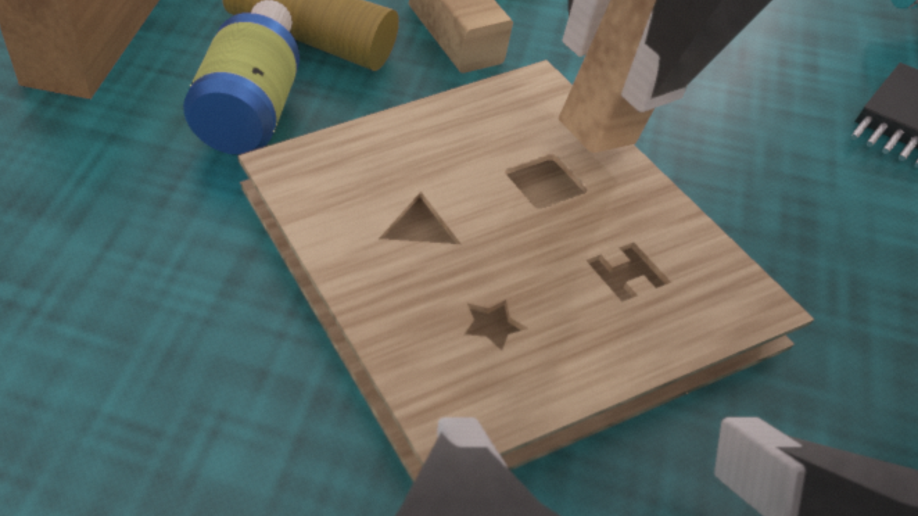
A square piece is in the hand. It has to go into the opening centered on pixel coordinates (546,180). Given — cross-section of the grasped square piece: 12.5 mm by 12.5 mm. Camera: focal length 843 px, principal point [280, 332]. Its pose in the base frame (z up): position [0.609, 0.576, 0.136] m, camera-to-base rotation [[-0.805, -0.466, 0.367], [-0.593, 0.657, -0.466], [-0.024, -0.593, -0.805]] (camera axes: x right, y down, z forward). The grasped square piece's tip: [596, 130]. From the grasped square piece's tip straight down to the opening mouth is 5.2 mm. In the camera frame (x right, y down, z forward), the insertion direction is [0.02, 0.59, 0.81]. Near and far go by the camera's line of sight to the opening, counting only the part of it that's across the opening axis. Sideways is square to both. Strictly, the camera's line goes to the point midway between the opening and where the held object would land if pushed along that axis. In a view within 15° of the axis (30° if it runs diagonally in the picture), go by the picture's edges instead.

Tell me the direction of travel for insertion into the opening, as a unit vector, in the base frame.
[0.00, 0.00, -1.00]
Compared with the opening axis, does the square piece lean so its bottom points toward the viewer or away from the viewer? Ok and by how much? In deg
6.0° toward
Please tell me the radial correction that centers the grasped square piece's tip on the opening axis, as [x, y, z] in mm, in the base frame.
[3.4, 14.2, 0.0]
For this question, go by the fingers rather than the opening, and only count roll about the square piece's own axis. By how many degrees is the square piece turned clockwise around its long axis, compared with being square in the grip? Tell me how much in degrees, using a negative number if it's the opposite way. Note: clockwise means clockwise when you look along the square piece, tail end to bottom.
0.2
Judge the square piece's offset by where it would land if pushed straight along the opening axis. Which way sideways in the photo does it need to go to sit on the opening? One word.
left
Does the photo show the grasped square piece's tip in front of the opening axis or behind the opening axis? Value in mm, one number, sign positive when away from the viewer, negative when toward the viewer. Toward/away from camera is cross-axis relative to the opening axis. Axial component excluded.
13.1
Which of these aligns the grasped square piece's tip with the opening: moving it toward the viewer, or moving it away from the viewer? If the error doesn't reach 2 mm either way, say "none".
Toward
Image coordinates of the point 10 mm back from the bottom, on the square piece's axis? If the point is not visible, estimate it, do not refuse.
[616, 89]
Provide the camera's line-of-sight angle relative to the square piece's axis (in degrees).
58.5
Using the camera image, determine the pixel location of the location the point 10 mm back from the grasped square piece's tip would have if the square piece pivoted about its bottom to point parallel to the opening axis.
[610, 90]
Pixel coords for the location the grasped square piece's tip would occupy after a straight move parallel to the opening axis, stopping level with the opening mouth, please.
[590, 149]
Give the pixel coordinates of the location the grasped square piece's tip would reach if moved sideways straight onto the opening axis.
[552, 161]
